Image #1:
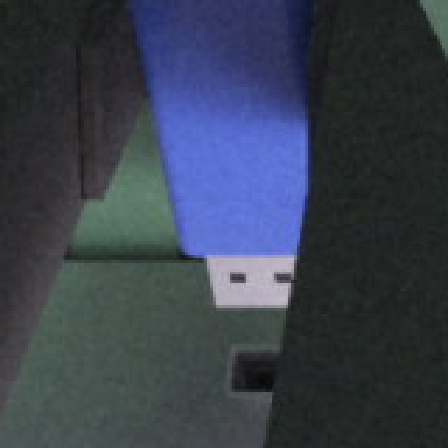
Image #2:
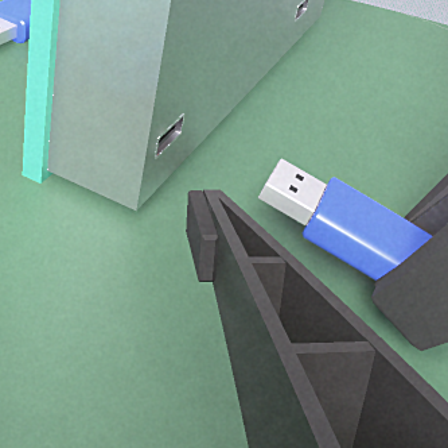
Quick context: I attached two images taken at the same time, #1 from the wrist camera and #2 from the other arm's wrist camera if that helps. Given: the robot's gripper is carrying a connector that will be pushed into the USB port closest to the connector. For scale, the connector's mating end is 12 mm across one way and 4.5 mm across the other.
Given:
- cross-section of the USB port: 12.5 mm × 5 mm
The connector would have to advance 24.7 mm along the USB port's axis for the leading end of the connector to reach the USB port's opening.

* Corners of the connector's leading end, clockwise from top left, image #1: [221, 271], [319, 272], [316, 308], [214, 307]
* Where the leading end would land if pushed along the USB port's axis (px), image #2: [170, 135]
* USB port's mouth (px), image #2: [170, 135]

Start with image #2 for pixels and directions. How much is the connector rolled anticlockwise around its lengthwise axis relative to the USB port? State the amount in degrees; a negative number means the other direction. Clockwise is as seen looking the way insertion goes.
-2
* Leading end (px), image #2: [269, 177]
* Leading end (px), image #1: [267, 289]

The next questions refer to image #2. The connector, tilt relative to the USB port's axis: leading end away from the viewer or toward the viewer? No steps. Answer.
Toward

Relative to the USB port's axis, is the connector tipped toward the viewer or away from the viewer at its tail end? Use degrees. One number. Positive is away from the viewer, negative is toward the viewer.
+8
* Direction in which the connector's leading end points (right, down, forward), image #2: [-0.85, -0.50, 0.18]

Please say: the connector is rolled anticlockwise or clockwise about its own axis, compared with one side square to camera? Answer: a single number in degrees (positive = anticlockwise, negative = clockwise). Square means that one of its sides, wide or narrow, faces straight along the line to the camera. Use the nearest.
+33
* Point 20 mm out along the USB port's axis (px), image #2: [250, 169]
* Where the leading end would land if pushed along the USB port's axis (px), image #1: [278, 371]
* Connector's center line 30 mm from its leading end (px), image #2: [387, 246]

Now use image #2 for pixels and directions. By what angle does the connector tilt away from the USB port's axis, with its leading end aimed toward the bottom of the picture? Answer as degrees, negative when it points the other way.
-6
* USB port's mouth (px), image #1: [279, 371]
